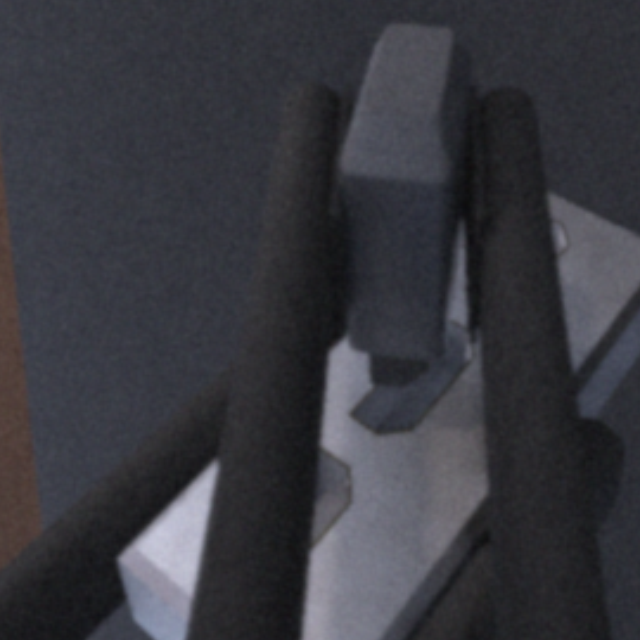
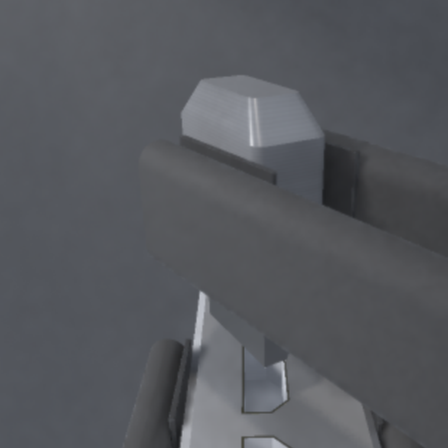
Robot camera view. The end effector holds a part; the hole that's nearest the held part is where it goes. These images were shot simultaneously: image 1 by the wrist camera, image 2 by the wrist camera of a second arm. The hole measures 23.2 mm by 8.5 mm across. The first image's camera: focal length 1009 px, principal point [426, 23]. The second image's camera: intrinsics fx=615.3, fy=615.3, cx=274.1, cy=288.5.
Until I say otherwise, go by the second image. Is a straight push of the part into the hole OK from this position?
Not yet. Roll the part 29° clockwise, as seen from its rear end. Move the part 2.3 mm right. Then push it straight in.
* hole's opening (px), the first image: [420, 376]
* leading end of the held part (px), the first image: [409, 325]
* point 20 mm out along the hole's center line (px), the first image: [423, 288]
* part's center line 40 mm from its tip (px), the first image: [410, 117]
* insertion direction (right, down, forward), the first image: [-0.02, 0.83, 0.55]
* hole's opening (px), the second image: [264, 375]
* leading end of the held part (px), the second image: [253, 333]
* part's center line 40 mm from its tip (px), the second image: [248, 134]
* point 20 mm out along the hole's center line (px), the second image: [264, 291]
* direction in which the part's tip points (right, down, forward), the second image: [0.00, 0.88, 0.48]
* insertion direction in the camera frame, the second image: [-0.01, 0.88, 0.48]
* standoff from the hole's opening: 10.5 mm
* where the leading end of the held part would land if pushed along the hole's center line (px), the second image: [253, 376]
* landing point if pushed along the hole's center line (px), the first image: [408, 370]
